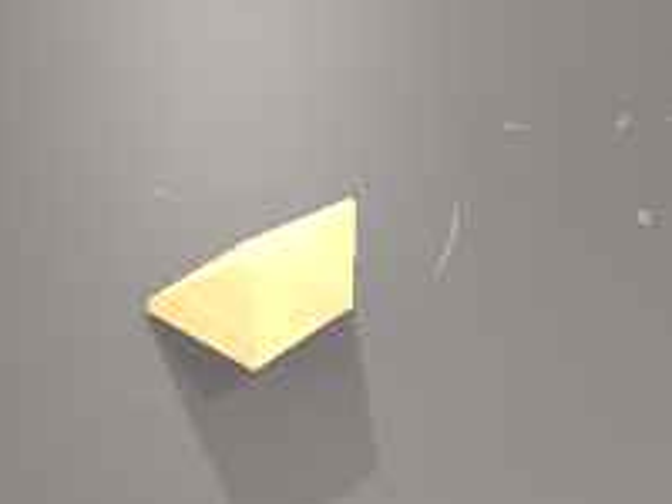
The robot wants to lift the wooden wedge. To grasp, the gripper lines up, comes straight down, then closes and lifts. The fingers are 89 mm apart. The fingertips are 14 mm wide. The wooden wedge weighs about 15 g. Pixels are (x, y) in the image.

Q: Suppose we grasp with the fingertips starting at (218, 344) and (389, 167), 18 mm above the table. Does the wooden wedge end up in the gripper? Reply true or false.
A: true
